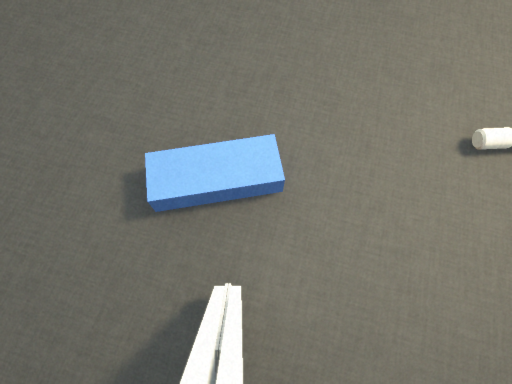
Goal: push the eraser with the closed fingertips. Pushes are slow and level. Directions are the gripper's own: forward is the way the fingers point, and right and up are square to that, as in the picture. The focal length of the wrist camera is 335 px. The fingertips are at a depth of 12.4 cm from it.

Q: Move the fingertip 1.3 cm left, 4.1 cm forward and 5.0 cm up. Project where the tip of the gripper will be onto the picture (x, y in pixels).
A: (204, 148)

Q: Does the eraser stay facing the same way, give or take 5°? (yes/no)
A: no

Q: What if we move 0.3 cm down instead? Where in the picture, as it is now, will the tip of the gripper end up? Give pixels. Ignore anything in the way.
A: (228, 306)
